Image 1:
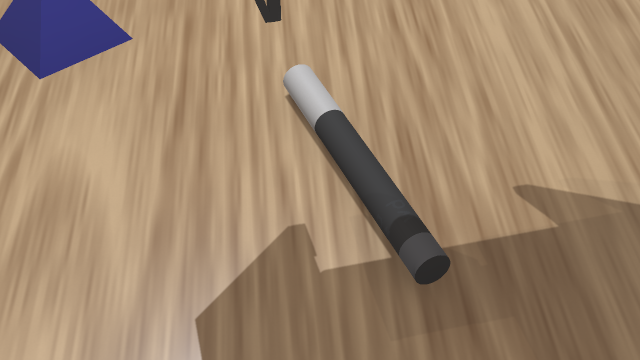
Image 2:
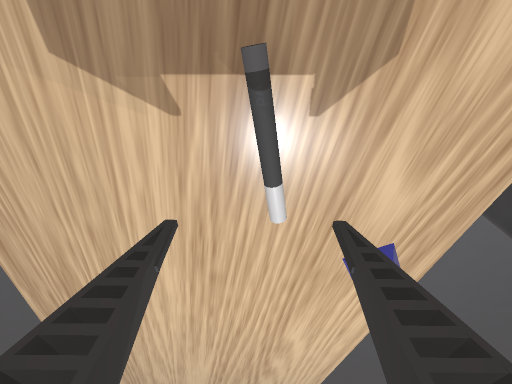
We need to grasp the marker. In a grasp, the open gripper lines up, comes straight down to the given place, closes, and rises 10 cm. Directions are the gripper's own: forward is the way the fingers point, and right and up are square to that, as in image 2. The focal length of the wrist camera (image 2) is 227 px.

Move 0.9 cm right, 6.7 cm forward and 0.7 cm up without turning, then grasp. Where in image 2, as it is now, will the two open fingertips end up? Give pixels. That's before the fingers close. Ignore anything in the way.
[213, 155] and [321, 155]

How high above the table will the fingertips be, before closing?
1.6 cm

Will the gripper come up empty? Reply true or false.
true
